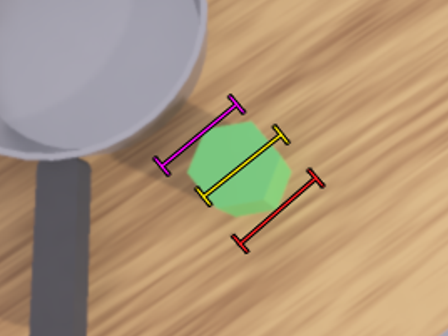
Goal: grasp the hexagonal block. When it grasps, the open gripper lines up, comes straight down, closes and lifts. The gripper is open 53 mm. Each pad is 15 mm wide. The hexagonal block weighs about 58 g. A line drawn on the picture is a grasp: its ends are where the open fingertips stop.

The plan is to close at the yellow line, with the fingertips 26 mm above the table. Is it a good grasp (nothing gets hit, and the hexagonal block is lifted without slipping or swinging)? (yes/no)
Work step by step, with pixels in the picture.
Open fingertips: (203, 196) and (281, 134)
Way in: clear.
The fingers overlap it by 17 mm from their tips.
Width at the pads: 41 mm
Once gripped, the pads press on it head-on.
Weight: about 58 g
Center of mass: (243, 172), 2 mm horizontally from the middle of where it's gripped
The pads can hold that.
Answer: yes
